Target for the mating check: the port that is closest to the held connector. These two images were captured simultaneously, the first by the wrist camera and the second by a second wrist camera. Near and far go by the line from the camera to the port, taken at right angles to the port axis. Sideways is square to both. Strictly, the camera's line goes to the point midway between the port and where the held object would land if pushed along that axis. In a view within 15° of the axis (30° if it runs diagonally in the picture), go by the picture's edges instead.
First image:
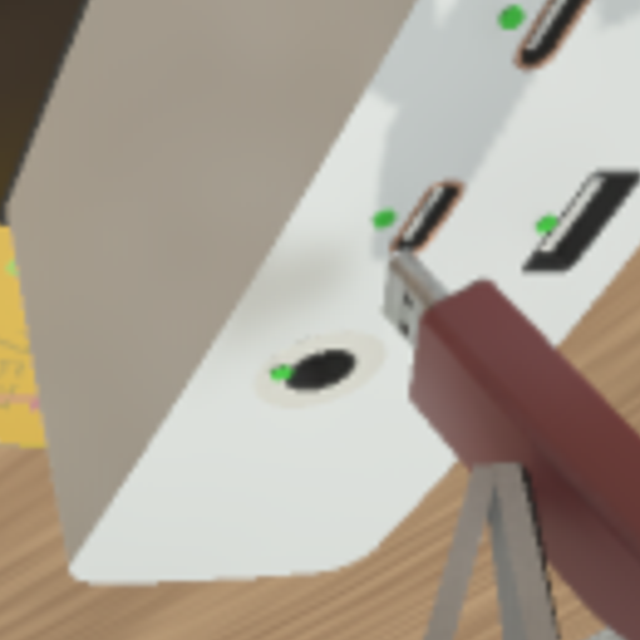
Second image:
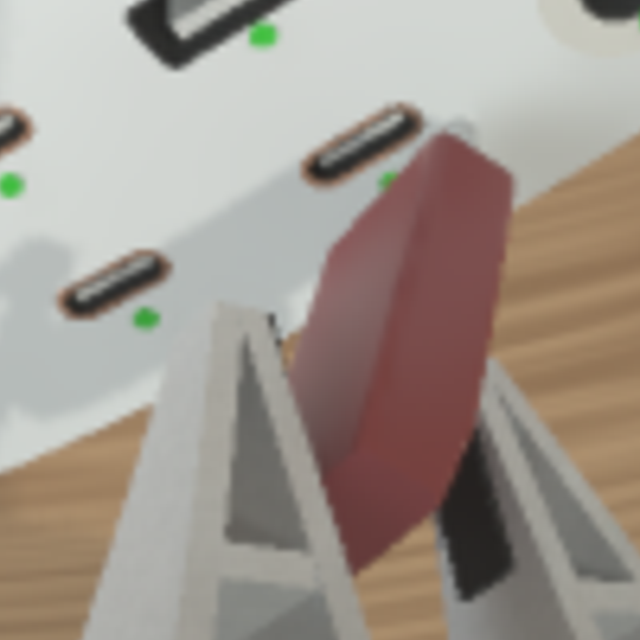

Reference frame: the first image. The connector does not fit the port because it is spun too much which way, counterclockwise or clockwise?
counterclockwise
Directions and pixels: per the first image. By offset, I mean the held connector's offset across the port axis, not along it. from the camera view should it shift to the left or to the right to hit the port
to the right
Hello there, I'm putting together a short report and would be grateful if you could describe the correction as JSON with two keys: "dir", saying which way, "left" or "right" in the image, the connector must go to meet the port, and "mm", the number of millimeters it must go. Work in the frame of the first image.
{"dir": "right", "mm": 4}
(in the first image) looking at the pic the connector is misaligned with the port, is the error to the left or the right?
to the left
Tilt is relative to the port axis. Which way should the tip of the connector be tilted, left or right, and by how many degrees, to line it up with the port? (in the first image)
Right, 16.1 degrees
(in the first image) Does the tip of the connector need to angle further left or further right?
Further right
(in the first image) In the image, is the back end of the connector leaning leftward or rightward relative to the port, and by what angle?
Rightward, 16.1°
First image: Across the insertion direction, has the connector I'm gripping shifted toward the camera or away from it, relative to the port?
It has shifted away from the camera.
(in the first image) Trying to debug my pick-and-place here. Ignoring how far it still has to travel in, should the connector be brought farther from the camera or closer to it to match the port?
Closer
